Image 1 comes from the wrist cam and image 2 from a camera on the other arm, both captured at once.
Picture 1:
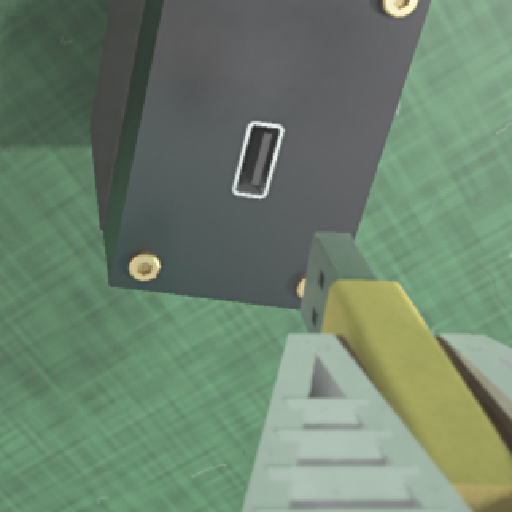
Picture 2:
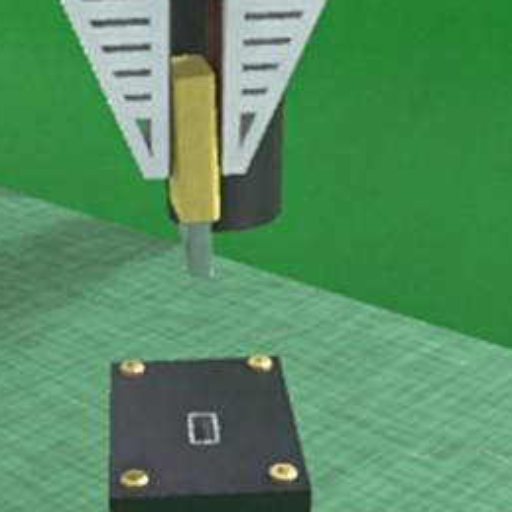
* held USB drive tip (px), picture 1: (323, 273)
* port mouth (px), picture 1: (257, 160)
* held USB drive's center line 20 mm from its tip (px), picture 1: (378, 381)
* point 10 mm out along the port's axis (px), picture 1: (272, 184)
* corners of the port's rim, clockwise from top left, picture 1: (251, 124), (281, 128), (263, 195), (234, 191)
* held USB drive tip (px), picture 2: (196, 266)
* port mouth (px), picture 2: (203, 428)
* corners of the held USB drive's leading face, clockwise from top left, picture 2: (181, 256), (202, 253), (213, 277), (191, 279)
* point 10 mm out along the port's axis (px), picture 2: (202, 388)
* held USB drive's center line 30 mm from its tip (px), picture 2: (190, 119)
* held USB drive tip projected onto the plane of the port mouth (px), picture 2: (199, 428)
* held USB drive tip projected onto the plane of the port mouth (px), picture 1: (252, 160)

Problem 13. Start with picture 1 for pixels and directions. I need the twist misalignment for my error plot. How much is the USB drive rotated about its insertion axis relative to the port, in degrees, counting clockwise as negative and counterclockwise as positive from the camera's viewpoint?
7.2°

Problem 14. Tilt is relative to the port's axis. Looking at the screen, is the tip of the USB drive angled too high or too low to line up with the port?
Too high

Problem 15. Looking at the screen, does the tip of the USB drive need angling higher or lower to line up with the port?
Lower

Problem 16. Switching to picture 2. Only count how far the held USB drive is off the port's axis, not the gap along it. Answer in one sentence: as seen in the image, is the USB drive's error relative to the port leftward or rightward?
Its error is leftward.

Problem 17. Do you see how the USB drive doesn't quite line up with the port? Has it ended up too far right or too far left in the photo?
It's ended up too far left.
